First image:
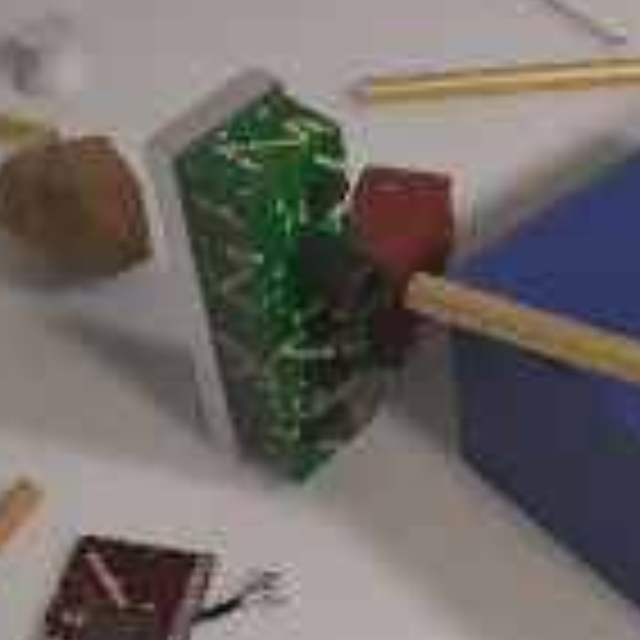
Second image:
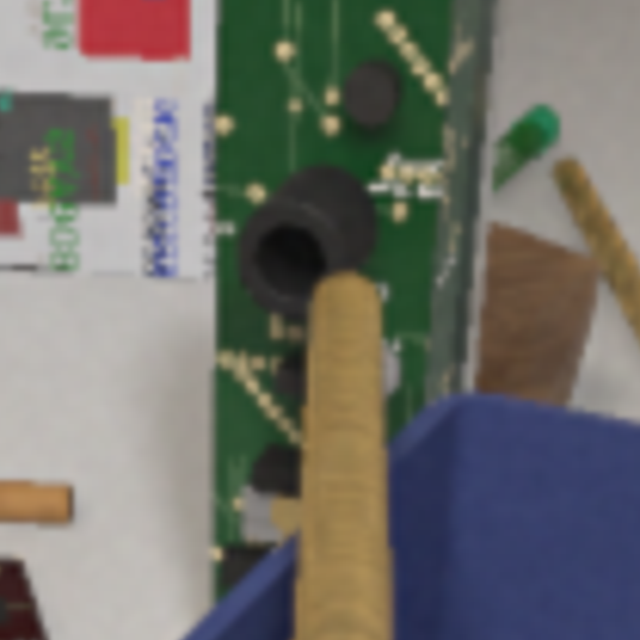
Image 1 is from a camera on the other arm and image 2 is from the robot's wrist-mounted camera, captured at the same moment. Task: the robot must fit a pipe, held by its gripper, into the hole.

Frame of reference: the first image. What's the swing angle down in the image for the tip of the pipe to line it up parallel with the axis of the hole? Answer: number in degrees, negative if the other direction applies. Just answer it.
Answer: -11
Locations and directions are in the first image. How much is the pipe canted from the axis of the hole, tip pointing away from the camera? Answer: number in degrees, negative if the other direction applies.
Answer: -8
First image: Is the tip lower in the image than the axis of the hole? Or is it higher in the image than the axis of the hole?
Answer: Higher
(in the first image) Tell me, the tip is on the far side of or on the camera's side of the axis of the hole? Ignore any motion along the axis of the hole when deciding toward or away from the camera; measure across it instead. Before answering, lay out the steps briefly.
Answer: The first image: tip at x=414, y=290, hole at x=368, y=292
The second image: tip at x=346, y=309, hole at x=290, y=262
Let g be the gap along the axis, d the offset away from the first image's camera, and s the offset downward in the first image
s ≈ -4.6 mm
In the first image it looks 7.4 mm out along the axis: 0.85 g + 0.53 d = 7.4
In the second image it looks 7.4 mm across the axis (right is positive): 0.96 d - 0.27 s = 7.4
Solving: g = 4.7 mm, d = 6.4 mm
=> Far side
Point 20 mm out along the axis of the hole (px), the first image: x=449, y=338
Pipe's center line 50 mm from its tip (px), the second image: x=344, y=500
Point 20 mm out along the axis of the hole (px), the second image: x=238, y=320
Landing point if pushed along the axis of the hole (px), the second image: x=356, y=295
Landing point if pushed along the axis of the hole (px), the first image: x=396, y=280
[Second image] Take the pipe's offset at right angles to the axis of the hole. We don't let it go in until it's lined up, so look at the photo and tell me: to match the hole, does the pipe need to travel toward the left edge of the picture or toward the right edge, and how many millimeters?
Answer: Toward the left edge, 7.3 mm
